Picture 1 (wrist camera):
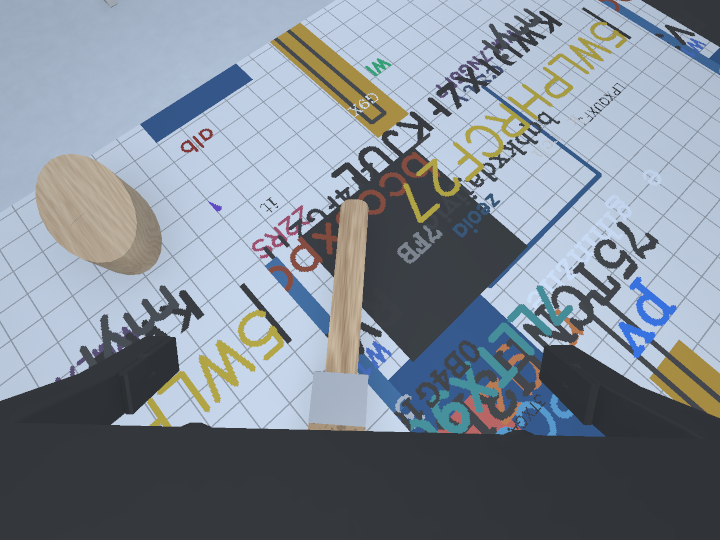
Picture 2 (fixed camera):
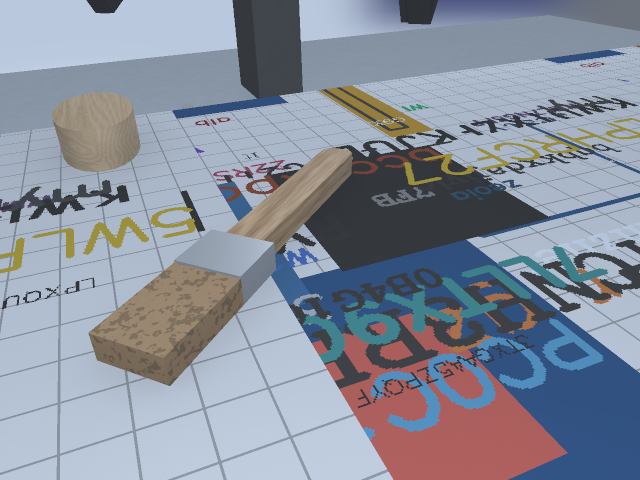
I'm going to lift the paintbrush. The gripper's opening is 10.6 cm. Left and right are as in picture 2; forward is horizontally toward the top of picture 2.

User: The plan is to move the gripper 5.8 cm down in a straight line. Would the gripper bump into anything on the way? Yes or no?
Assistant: No
